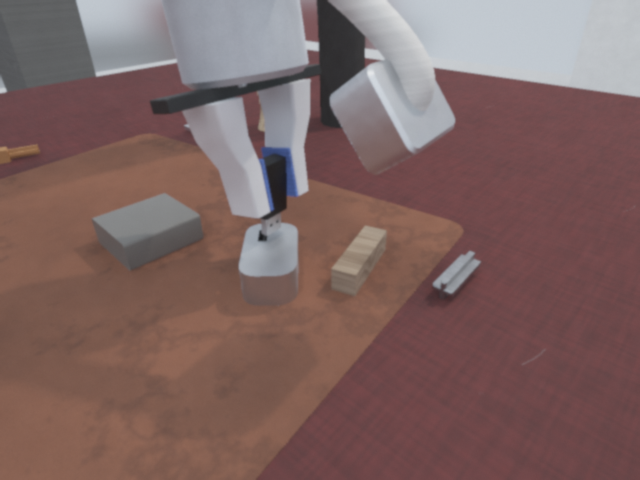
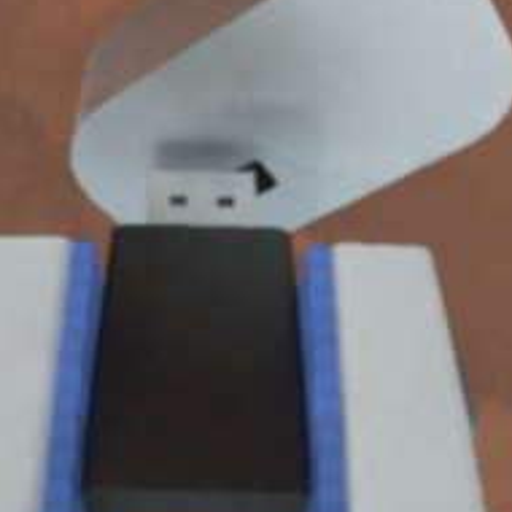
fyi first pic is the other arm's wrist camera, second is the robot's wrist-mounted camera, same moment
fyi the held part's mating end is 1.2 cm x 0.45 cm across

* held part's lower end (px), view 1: (271, 230)
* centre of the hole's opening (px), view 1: (263, 235)
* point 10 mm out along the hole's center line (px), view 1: (261, 220)
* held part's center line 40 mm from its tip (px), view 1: (269, 165)
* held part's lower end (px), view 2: (202, 185)
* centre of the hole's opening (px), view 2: (226, 194)
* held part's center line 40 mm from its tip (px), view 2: (195, 486)
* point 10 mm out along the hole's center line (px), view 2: (229, 251)
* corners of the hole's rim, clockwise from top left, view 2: (173, 205), (257, 158), (280, 184), (198, 228)
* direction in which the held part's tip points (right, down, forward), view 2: [0.03, -0.78, 0.63]
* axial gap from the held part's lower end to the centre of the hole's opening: 3.0 mm
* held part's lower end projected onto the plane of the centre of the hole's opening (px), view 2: (202, 169)
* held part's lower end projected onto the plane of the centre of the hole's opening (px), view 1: (271, 235)
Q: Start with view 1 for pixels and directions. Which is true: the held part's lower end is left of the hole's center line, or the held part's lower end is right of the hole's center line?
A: right
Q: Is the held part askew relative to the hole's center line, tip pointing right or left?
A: left
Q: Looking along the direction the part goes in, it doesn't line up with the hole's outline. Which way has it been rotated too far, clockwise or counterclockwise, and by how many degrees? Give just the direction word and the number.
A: clockwise 37
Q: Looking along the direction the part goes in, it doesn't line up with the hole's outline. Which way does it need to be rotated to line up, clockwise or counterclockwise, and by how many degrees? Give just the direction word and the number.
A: counterclockwise 37
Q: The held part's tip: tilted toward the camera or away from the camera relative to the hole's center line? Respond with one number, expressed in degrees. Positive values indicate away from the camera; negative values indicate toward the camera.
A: 0
